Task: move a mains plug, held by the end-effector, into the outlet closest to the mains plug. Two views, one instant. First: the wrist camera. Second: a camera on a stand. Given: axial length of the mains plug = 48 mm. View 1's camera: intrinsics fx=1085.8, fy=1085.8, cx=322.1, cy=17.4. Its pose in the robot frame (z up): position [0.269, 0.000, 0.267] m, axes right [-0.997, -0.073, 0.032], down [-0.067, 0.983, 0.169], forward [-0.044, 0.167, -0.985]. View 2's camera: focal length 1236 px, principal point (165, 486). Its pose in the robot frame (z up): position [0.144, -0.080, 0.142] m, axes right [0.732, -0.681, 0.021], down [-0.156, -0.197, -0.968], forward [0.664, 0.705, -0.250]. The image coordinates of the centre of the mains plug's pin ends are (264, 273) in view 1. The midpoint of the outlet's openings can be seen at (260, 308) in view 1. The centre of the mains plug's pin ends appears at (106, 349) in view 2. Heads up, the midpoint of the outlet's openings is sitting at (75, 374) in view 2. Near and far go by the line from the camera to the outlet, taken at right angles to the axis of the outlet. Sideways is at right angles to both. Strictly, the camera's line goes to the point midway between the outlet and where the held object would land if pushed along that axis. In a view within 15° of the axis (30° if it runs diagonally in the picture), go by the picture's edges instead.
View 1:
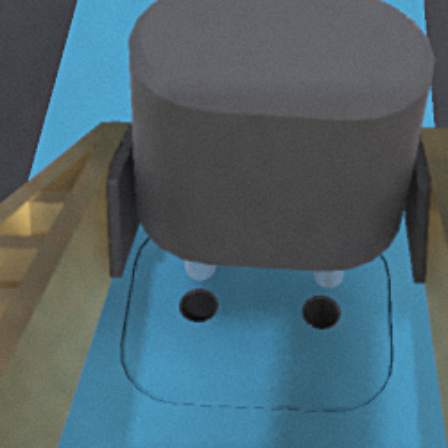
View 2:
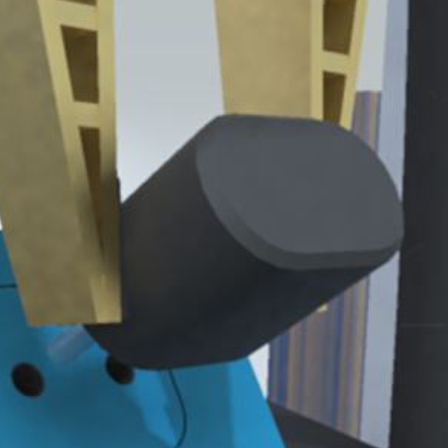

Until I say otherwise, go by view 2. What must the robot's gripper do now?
It's lined up and straight, so guide it straight in.
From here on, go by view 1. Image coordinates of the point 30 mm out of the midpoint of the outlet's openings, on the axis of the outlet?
(269, 185)
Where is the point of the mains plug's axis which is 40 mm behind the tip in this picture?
(279, 86)
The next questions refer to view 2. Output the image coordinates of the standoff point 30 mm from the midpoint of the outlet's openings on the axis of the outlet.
(187, 286)
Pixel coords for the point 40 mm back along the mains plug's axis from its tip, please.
(273, 217)
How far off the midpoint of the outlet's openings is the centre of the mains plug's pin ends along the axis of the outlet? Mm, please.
9.4 mm
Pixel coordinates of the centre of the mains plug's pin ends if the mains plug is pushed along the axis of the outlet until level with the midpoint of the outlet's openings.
(74, 374)
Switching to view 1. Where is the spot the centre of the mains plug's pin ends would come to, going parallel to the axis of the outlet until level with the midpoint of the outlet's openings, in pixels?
(261, 308)
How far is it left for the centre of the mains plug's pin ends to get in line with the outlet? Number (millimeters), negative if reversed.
0.2
